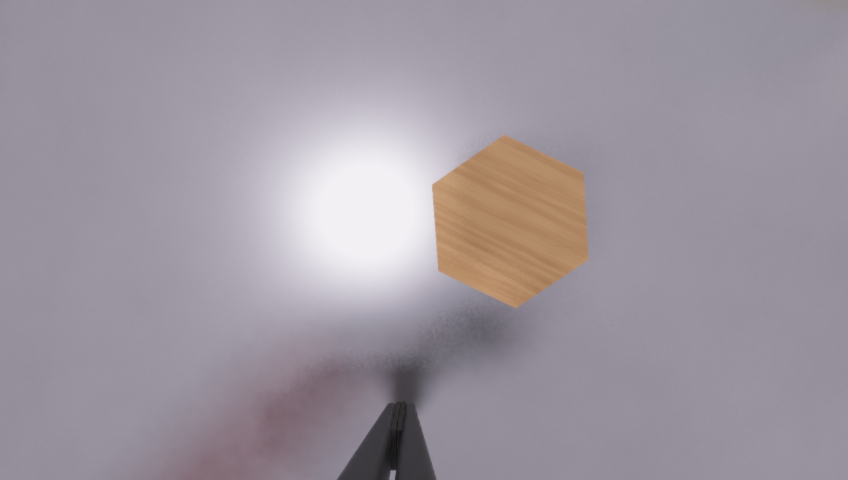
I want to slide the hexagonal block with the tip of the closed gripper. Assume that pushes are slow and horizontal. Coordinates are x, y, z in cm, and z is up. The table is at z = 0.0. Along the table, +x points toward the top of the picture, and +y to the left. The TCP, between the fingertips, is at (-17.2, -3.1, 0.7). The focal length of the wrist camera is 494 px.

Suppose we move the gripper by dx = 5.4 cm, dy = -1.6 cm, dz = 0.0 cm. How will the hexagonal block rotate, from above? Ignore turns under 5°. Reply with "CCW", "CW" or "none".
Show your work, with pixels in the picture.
The push goes from (401, 419) to (457, 232).
In the picture, it goes mostly up.
The center of mass is at (500, 220). Projected to the push's height, it's at (496, 219).
The push's line passes left of the center of mass.
Pushing up, left of the center of mass, turns it clockwise.
Answer: CW
